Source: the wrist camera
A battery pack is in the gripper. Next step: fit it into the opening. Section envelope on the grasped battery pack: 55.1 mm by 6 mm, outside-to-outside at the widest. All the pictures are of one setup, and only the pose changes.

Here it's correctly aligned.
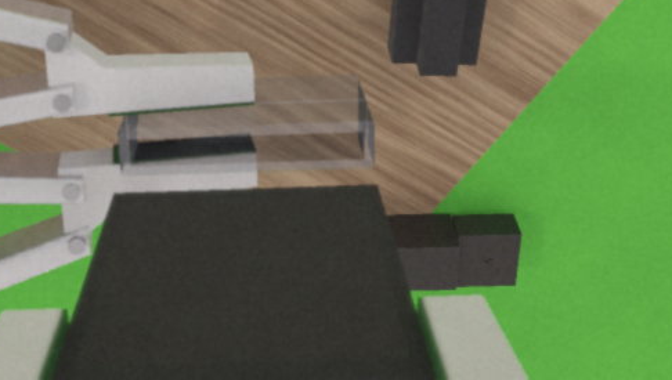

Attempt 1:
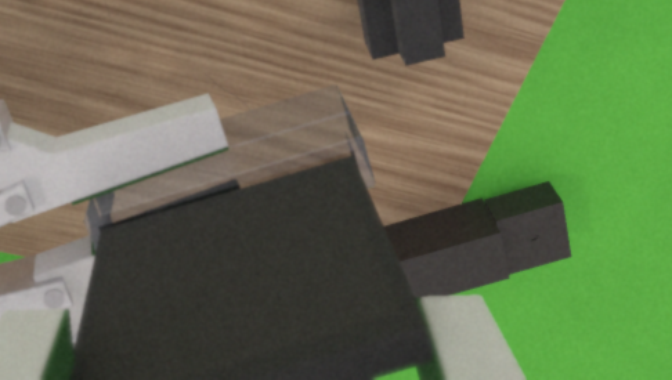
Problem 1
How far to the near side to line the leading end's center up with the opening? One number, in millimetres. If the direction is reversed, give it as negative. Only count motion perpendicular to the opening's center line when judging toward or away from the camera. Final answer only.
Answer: 0
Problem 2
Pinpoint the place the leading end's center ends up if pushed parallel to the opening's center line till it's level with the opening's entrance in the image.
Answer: (230, 202)
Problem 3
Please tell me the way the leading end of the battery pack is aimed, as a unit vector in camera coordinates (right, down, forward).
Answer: [-0.07, -0.27, 0.96]
